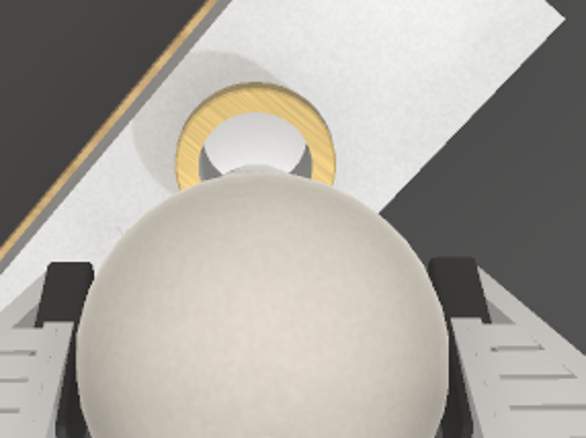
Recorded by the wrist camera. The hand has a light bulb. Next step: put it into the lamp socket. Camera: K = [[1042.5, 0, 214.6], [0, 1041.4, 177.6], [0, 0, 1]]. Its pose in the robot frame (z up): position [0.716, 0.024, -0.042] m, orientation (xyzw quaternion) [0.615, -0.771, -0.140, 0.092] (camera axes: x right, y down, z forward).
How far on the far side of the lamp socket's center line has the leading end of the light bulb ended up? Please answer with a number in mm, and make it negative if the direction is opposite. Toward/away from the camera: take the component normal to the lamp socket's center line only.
0.5

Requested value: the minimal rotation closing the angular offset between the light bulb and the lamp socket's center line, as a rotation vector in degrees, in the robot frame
[0, 0, 0]

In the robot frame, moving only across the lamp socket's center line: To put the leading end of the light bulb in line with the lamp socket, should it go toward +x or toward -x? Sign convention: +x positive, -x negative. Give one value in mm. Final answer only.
0.5

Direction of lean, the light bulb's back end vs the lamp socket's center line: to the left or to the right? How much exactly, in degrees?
0°

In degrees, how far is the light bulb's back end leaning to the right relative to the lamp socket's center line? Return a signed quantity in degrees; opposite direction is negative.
0

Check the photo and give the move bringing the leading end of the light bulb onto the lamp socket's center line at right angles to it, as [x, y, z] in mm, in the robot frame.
[0.5, -0.1, 0.0]

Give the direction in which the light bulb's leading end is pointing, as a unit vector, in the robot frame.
[0.00, 0.01, -1.00]

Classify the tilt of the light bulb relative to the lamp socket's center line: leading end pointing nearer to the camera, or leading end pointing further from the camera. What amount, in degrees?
0°

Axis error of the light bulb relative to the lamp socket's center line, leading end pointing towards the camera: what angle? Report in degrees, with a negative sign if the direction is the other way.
0

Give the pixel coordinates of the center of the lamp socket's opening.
(255, 167)

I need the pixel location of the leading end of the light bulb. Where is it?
(256, 219)

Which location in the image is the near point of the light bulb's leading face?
(255, 167)

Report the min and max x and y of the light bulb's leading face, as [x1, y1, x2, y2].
[201, 167, 310, 269]

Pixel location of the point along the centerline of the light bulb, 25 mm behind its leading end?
(259, 296)

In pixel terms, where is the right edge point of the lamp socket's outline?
(312, 166)

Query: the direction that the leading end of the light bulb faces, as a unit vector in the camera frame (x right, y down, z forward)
[0.02, -0.33, 0.94]

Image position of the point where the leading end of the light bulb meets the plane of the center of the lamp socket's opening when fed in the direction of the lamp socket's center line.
(255, 170)
